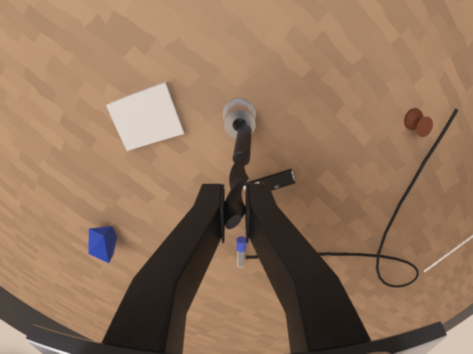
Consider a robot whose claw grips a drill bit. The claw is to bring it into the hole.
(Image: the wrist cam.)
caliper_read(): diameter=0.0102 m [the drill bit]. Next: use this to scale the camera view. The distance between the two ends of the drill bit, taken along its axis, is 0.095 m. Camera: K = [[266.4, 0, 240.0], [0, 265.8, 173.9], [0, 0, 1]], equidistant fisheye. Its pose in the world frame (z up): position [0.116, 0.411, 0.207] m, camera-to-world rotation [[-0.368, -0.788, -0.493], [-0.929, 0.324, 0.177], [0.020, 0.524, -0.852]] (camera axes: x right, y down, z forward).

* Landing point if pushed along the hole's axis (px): [244, 129]

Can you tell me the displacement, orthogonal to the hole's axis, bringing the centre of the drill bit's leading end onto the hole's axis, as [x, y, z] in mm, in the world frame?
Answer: [4.2, 2.1, 0.0]

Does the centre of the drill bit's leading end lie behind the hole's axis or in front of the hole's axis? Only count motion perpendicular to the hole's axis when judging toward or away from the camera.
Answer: Behind

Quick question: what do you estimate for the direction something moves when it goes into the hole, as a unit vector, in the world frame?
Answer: [0.00, 0.00, -1.00]
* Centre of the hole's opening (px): [239, 125]
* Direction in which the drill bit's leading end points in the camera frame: [0.06, -0.54, 0.84]

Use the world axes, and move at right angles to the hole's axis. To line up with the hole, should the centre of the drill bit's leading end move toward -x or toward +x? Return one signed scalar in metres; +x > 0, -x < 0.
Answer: +0.0042
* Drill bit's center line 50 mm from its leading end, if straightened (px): [247, 164]
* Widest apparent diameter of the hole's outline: 15 px
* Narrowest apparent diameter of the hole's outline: 14 px
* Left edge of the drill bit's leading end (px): [239, 130]
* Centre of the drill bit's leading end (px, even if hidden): [244, 130]
